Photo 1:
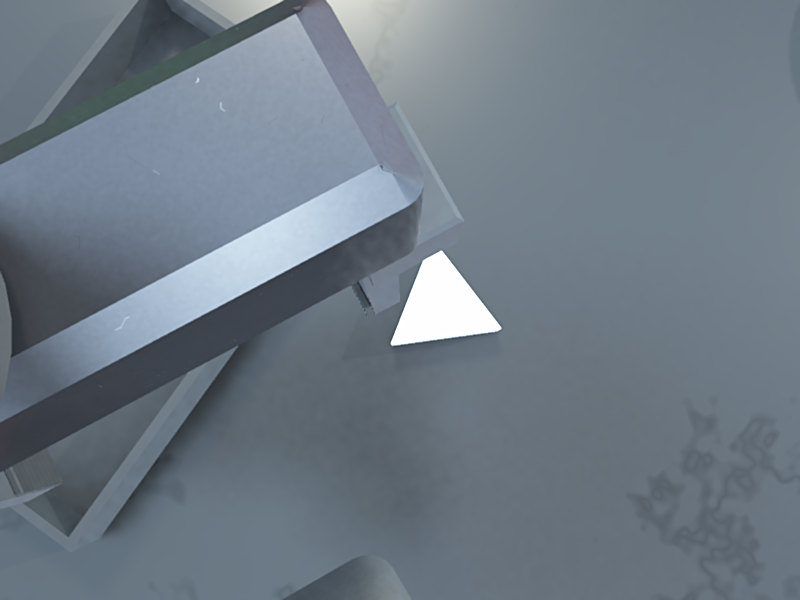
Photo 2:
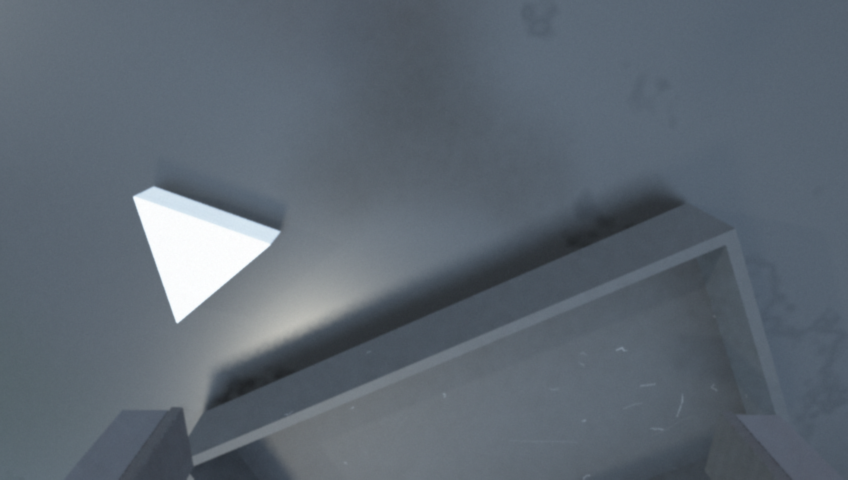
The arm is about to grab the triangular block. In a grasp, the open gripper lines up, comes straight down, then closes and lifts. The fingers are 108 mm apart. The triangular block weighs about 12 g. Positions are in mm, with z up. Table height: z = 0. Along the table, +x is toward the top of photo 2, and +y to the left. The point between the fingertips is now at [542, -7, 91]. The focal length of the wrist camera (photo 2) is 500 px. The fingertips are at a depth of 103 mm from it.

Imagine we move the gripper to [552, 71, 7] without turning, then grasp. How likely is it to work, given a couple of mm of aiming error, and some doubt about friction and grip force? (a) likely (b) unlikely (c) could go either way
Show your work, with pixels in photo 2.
Open fingertips: [68, 246] and [372, 250]
Their height above the table: 7 mm
Way in: clear.
The fingers overlap it by 7 mm from their tips.
Width at the pads: 40 mm
Once gripped, the pads press on it about 5° from head-on.
Weight: about 12 g
Center of mass: [202, 249], 6 mm horizontally from the middle of where it's gripped
The pads can hold that.
Answer: a

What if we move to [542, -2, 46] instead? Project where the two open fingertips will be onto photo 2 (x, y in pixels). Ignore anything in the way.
[239, 326] and [610, 330]
